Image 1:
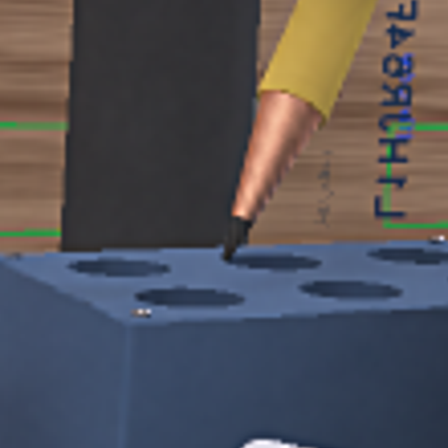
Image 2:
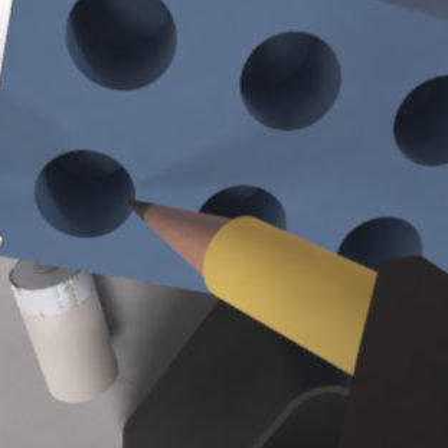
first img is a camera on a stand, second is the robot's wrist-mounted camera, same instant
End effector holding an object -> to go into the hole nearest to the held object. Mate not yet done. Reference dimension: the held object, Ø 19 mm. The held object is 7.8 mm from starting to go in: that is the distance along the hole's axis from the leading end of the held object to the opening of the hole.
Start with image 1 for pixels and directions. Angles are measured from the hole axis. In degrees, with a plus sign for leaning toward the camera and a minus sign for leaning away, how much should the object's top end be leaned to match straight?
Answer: +28°
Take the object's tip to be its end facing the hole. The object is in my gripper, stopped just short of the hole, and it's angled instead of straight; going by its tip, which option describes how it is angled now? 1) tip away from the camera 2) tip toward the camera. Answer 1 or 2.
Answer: 2
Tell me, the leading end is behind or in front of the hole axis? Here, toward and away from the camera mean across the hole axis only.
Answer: behind
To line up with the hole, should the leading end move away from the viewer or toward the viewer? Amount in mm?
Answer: 8.8 mm toward
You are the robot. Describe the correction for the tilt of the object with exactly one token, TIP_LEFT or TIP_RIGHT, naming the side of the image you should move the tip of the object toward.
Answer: TIP_RIGHT
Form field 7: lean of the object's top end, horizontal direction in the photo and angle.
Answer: Right, 20°
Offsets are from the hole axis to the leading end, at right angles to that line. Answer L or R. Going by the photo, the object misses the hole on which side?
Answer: R
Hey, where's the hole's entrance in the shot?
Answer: [189, 297]
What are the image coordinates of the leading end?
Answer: [225, 260]
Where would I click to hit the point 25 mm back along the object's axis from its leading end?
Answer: [264, 169]
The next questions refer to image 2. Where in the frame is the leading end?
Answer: [130, 202]
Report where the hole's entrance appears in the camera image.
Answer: [85, 195]
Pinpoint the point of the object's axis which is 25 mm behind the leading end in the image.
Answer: [188, 232]
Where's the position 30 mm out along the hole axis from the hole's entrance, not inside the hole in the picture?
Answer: [79, 255]
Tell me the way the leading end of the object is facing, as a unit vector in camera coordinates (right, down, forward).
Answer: [-0.66, -0.31, 0.69]
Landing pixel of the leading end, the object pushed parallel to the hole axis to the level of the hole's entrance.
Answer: [130, 188]
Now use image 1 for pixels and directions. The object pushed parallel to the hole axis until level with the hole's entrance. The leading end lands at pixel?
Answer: [223, 292]
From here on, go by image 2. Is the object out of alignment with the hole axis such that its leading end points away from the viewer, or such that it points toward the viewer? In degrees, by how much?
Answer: 11 degrees away
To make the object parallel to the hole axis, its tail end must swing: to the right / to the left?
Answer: left
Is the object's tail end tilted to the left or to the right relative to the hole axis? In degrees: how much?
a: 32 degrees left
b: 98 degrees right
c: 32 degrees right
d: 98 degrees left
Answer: c
